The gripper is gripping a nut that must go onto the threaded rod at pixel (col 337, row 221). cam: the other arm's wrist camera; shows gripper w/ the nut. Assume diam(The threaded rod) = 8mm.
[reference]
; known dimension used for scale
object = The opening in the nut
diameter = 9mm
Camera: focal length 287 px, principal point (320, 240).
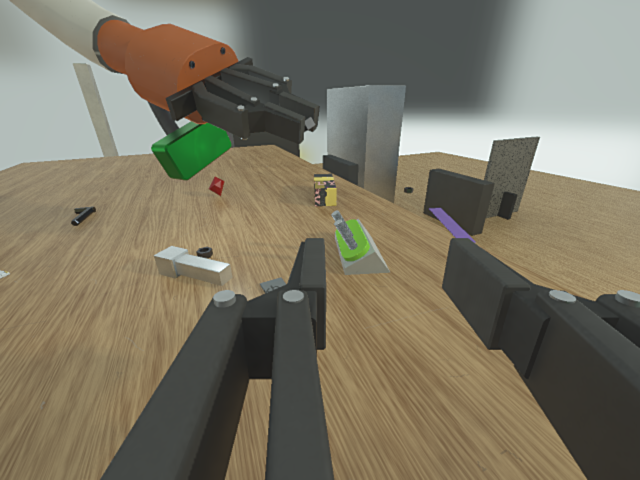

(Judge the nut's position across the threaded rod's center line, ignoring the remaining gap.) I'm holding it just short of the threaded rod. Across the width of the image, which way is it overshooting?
To the right.

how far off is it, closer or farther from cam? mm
farther, 14 mm

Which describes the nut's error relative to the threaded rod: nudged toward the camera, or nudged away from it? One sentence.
It's nudged away from the camera.
